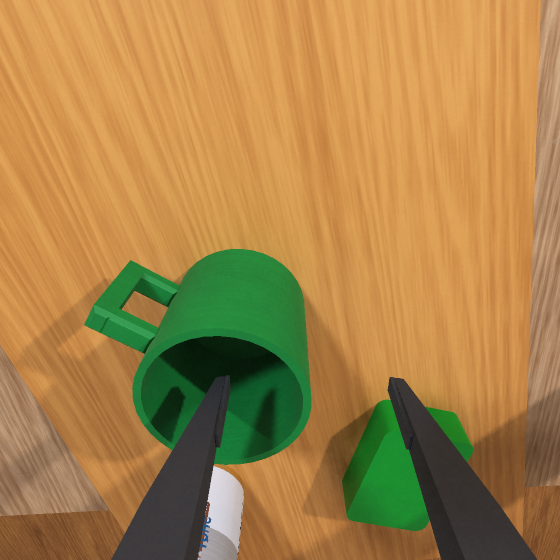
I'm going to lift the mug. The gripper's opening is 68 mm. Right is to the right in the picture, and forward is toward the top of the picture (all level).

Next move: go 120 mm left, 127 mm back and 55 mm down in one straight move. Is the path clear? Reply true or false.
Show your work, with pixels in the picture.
Path of the gripper's tip: (309, 382) to (125, 470)
Height above the table: 71 mm to 16 mm
After 31 mm, a finger hits the mug at (166, 439).
Answer: false
